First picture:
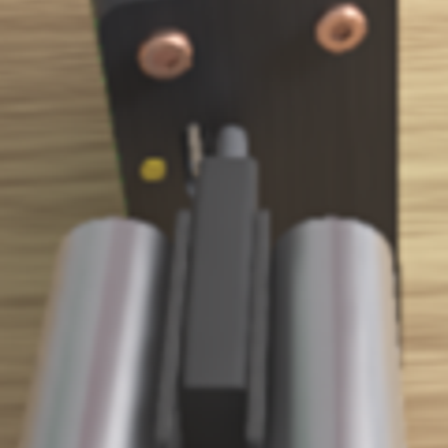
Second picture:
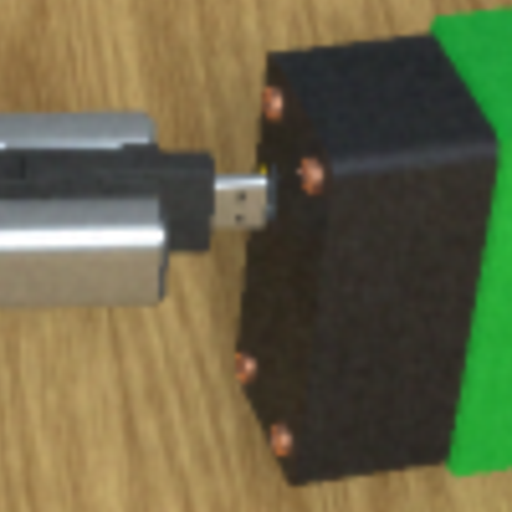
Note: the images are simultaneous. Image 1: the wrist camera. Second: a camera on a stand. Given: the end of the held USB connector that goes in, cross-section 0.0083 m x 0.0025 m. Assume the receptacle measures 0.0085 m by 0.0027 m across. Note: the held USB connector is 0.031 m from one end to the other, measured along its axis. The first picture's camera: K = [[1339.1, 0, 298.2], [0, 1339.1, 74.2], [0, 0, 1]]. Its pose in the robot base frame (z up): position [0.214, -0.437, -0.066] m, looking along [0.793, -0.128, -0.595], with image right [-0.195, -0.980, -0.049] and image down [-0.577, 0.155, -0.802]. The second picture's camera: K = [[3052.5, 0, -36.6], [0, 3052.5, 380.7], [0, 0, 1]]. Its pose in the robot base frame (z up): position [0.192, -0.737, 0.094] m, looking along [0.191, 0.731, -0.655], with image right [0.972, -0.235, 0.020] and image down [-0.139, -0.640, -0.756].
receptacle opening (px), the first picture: [197, 161]
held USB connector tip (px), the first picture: [232, 160]
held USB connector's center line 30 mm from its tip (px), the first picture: [216, 432]
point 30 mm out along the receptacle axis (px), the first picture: [252, 414]
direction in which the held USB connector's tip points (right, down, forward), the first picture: [0.00, -0.61, 0.79]
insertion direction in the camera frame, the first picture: [-0.20, -0.58, 0.79]
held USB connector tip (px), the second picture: [265, 200]
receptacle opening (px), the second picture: [272, 191]
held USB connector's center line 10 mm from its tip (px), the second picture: [187, 202]
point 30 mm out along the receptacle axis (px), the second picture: [48, 221]
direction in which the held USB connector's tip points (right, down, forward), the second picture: [1.00, -0.02, 0.03]
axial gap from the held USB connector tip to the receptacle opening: 2.0 mm
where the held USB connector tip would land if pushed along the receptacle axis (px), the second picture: [280, 198]
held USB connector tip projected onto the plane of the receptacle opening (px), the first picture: [229, 147]

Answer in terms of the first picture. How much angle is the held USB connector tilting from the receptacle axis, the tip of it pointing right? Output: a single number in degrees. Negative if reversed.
11

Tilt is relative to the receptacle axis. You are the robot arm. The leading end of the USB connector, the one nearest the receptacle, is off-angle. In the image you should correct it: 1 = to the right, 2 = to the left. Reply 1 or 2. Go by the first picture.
2

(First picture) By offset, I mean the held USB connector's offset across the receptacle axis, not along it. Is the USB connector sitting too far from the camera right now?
No

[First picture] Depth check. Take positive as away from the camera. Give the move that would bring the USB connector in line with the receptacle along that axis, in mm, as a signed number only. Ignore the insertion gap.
+0.8

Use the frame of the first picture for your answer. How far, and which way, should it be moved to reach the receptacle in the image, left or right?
3.1 mm left

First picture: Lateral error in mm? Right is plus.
3.1 mm
